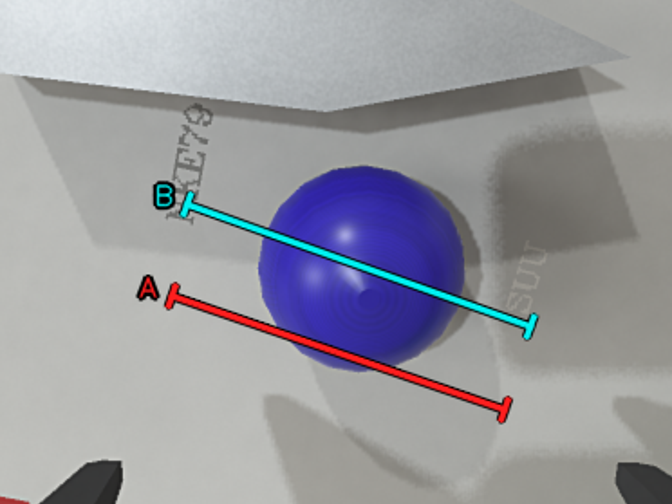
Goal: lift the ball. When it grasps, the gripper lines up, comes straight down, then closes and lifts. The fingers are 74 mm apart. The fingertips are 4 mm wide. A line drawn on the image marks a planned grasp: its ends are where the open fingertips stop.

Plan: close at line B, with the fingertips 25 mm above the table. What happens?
It's held firmly, and lifts cleanly.
